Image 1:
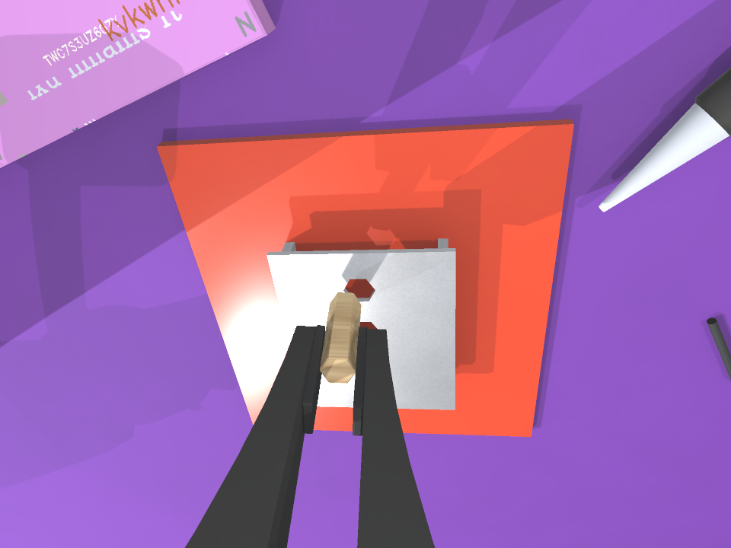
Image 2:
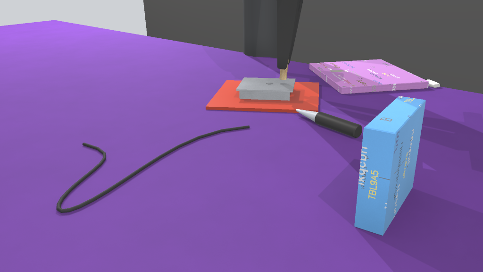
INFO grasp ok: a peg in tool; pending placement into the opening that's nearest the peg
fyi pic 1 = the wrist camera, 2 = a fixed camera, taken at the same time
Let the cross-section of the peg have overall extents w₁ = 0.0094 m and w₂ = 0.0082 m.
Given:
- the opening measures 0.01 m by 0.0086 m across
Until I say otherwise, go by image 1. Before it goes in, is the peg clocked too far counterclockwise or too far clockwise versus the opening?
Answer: clockwise

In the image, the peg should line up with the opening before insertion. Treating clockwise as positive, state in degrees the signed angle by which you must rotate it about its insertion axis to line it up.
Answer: -7°

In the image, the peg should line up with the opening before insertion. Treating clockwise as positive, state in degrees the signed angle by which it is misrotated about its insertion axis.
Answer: +7°

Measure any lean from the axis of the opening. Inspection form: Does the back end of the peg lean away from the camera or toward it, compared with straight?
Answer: The back end leans 7° toward the camera.

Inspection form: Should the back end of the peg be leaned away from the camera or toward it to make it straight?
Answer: The back end should be leaned 7° away from the camera.

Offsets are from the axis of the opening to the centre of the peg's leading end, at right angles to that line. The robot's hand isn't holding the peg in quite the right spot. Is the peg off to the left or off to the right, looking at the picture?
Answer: It's off to the left.

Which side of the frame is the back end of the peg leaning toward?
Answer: Right

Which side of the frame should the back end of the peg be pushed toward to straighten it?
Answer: Left

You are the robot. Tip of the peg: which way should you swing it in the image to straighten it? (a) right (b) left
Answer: a

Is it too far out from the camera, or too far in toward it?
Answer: Too far out from the camera, 1.8 mm.

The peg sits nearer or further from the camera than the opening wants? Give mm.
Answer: Further, 1.8 mm.
